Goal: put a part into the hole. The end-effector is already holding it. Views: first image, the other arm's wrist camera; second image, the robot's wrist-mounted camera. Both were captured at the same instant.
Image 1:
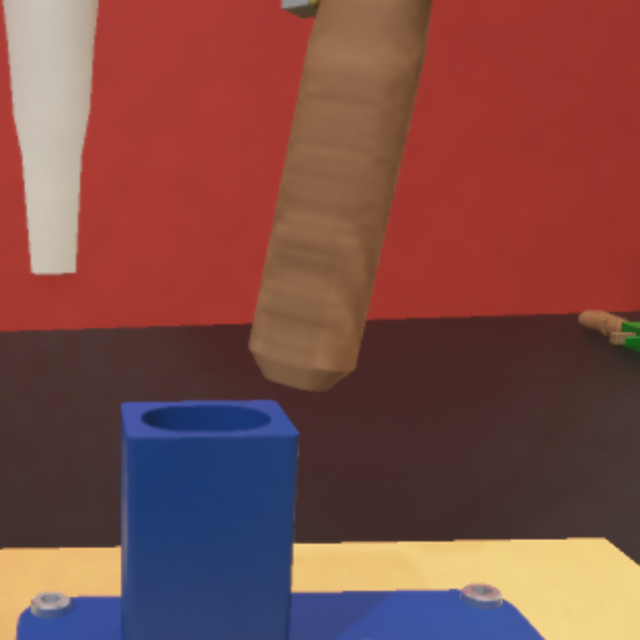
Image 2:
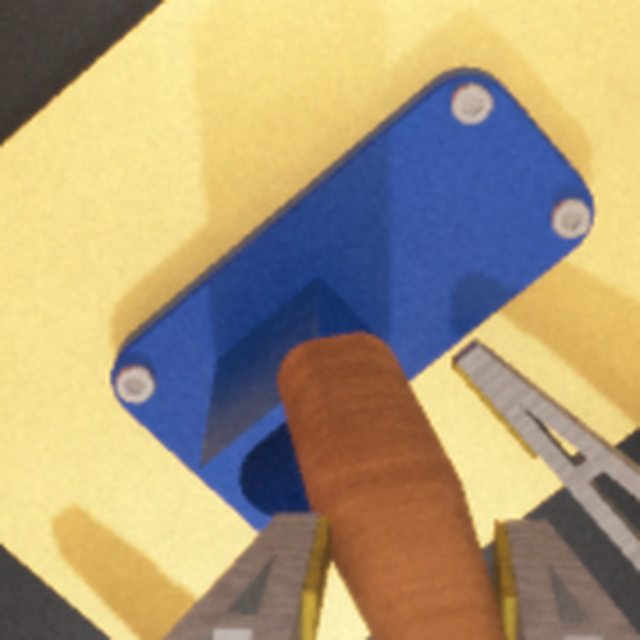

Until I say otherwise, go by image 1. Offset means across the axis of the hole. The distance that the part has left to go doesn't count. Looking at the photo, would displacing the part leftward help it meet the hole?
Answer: Yes

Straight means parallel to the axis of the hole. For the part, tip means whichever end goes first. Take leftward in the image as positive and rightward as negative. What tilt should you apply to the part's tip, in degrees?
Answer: -9°

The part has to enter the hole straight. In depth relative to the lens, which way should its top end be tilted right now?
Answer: Toward the lens

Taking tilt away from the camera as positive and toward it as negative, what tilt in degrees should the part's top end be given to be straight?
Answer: -2°

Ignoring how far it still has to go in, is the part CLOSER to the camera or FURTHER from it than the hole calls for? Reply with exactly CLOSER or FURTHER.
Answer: FURTHER

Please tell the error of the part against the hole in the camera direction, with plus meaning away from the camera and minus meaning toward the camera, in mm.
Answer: +11.9 mm

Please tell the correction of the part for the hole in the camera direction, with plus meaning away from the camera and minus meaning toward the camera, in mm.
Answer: -11.9 mm
